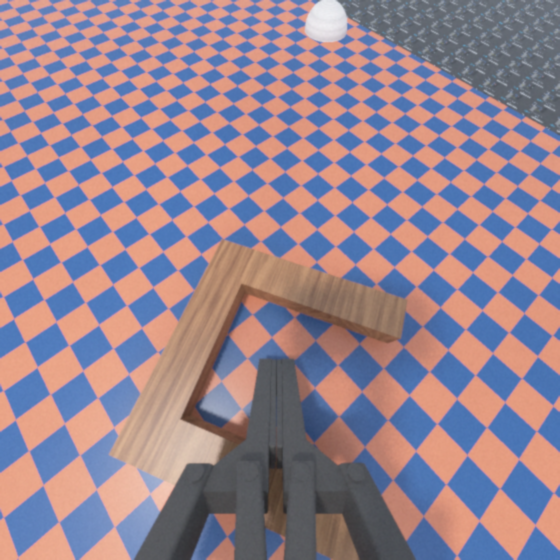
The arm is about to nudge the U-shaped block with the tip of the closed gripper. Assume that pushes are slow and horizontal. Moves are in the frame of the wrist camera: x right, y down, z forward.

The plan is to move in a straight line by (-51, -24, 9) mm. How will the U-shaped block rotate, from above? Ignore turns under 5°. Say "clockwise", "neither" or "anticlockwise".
neither
